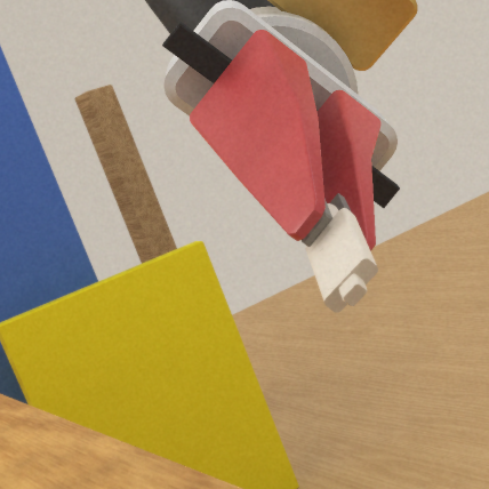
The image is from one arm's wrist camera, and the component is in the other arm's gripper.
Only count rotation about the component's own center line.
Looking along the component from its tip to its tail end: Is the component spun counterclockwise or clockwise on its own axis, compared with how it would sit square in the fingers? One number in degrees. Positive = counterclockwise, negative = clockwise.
-5
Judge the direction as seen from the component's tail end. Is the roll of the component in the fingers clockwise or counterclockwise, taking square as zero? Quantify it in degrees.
5 deg counterclockwise
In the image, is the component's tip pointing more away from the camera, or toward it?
Toward
